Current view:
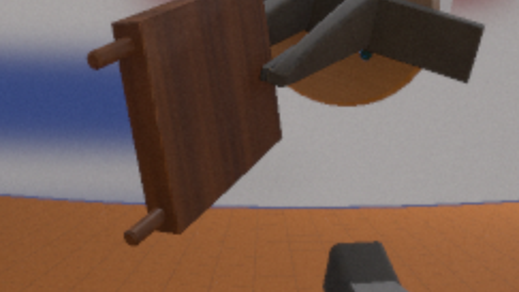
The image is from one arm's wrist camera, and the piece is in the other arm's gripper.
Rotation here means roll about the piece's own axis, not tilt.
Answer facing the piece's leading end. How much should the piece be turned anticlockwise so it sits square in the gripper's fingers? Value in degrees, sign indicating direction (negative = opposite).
-20
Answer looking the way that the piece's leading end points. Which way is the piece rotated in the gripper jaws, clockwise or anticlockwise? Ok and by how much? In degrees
20 degrees clockwise
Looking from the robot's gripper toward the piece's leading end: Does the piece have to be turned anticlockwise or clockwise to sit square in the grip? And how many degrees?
20 degrees anticlockwise
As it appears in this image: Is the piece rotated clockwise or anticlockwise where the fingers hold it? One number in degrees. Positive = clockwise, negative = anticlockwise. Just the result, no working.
-20
